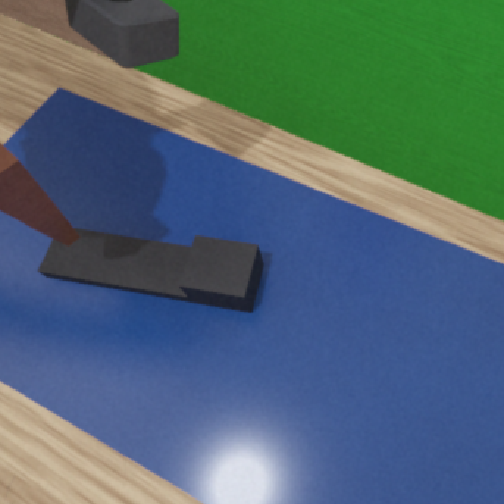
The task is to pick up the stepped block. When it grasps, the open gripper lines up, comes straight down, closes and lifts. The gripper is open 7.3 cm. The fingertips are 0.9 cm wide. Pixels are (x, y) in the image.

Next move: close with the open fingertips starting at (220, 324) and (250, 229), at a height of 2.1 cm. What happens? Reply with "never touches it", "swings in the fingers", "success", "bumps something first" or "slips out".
success
